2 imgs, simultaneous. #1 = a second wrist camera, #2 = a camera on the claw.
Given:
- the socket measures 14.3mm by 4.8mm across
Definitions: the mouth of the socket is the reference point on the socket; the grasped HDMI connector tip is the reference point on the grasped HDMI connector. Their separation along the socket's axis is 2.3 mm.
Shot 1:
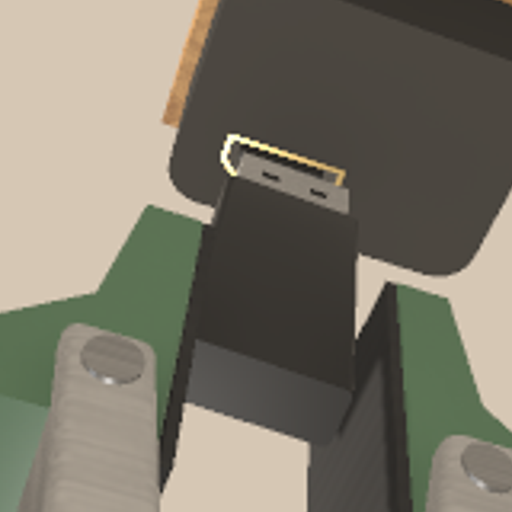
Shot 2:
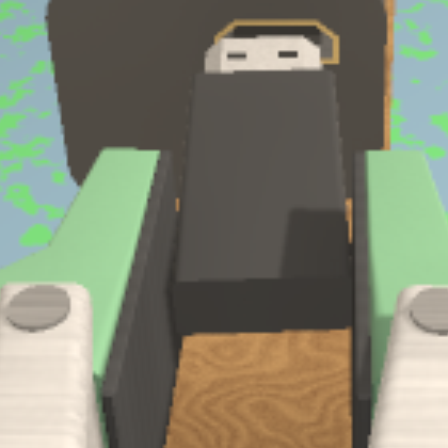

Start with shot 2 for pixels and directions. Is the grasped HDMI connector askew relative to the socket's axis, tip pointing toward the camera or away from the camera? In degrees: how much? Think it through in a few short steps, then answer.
If it were straight, the grasped HDMI connector would be seen about 30° from end-on
It's seen about 33° from end-on
Its tail end leans 33 - 30 = 3° away from the camera, so its tip points toward the camera
=> toward, 3°
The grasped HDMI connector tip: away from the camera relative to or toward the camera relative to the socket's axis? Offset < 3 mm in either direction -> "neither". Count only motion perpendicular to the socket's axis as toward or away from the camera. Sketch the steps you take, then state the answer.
Shot 2: tip at (263, 51), socket at (276, 42)
Shot 1: tip at (291, 185), socket at (280, 172)
Let g be the gap along the axis, d the offset away from shot 2's camera, and s the offset to the right in shot 2
s ≈ -1.5 mm
In shot 2 it looks 1.3 mm out along the axis: 0.49 g + 0.87 d + 0.01 s = 1.3
In shot 1 it looks 1.5 mm out along the axis: 0.51 g - 0.8 d - 0.32 s = 1.5
Solving: g = 2.3 mm, d = 0.2 mm
=> neither
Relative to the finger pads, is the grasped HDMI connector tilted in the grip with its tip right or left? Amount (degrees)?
left, 3°
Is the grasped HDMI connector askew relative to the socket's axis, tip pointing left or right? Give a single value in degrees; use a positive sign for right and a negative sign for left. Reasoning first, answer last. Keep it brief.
Tip at (263, 51)
30 mm back along its center line: (263, 213)
If it were straight, that would be at (245, 198)
The difference has a component of 20.0 px right
At about 9.91 px/mm, that's 20.0 / 9.91 = 2.0 mm
Its tail end leans asin(2.0 / 30) = 4° that way, so its tip points left
=> -4
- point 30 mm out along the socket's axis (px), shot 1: (266, 318)
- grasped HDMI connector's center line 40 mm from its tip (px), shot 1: (260, 375)
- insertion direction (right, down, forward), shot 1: [0.02, -0.52, 0.85]
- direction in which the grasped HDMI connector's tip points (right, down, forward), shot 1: [0.05, -0.45, 0.89]
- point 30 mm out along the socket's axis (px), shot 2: (262, 184)
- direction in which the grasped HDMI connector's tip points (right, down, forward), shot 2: [-0.04, -0.58, 0.81]
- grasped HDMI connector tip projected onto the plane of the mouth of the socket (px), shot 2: (264, 42)
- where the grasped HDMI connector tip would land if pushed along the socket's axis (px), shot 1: (291, 175)
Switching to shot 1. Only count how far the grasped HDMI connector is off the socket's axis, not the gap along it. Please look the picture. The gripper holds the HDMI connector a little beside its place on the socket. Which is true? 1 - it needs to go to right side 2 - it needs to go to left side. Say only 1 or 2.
2
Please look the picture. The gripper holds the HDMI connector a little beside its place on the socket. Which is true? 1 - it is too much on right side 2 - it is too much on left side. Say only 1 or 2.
1
